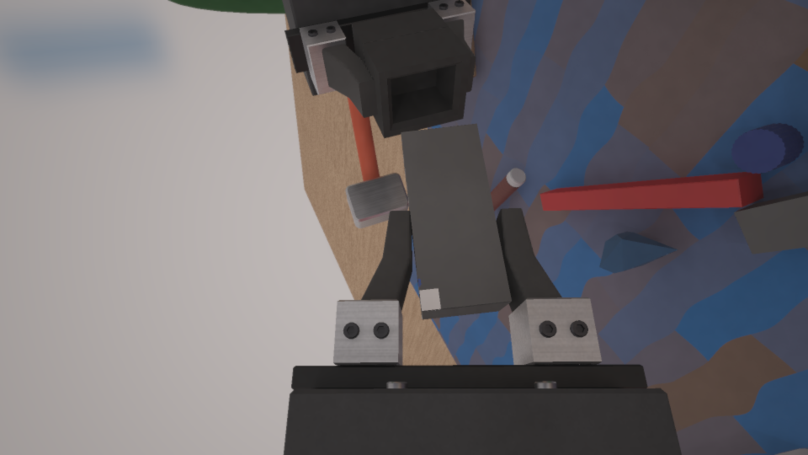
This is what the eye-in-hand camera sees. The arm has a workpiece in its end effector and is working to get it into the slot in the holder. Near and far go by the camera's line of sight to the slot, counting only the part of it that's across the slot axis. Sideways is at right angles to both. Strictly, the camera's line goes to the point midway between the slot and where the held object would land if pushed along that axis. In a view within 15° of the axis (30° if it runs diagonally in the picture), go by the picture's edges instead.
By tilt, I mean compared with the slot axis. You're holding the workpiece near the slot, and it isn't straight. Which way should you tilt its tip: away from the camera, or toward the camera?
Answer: away
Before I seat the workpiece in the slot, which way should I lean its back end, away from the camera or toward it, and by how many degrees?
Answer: Toward the camera, by 10 degrees.
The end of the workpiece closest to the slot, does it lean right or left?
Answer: It leans right.
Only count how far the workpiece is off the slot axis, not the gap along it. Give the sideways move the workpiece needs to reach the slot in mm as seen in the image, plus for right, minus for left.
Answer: +5 mm
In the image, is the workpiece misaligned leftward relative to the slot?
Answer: Yes
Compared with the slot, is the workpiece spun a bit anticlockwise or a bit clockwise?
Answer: anticlockwise
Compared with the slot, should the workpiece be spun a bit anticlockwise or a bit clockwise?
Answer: clockwise
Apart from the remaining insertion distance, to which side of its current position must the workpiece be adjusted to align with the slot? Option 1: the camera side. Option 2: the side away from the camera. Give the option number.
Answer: 2
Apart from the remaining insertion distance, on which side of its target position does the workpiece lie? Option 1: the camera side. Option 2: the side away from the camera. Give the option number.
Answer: 1
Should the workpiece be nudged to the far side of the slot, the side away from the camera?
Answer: Yes
